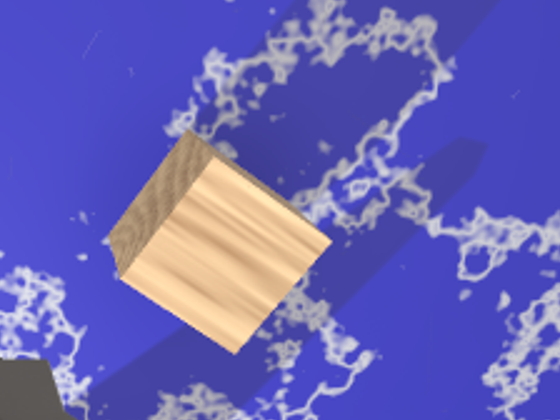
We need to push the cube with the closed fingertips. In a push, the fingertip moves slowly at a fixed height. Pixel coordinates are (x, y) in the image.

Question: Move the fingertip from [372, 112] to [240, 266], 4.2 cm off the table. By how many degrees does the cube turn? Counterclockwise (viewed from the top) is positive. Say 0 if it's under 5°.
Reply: -23
